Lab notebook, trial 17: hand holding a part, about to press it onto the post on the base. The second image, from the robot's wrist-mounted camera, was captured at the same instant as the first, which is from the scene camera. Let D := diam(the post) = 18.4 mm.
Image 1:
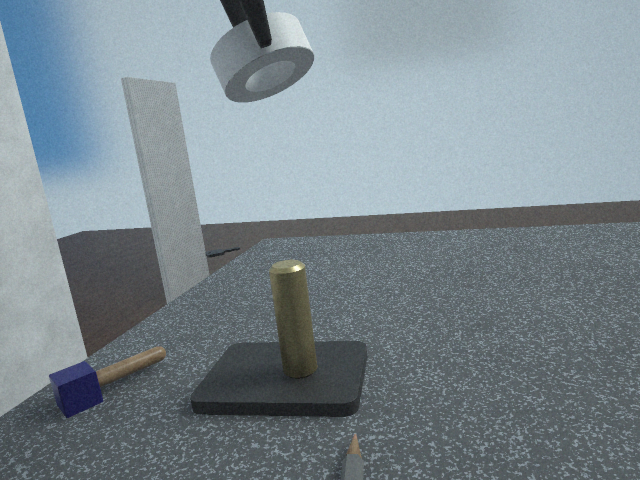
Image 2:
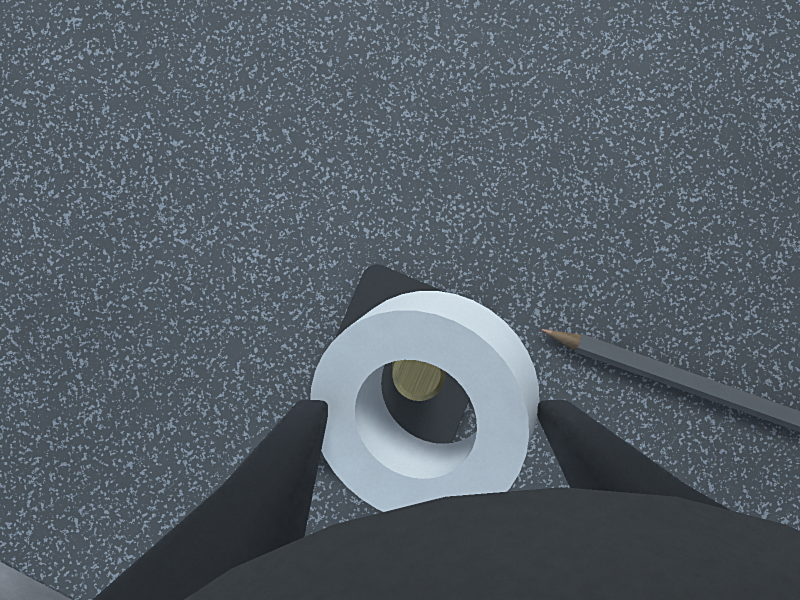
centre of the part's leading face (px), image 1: (270, 76)
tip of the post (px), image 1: (286, 263)
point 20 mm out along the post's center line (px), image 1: (281, 225)
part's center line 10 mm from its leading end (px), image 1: (261, 57)
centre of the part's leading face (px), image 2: (435, 390)
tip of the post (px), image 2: (419, 374)
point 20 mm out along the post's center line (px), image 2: (422, 379)
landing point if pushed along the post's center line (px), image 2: (418, 362)
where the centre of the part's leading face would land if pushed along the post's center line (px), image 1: (294, 262)
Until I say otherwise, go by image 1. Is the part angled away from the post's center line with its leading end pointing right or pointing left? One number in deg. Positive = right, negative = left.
17
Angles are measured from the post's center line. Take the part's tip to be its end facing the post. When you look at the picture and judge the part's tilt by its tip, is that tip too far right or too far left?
The tip is too far right.
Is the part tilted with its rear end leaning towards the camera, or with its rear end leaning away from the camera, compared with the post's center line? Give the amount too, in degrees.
17° away
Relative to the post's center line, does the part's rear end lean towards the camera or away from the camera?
away
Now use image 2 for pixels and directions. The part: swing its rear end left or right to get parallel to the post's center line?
right
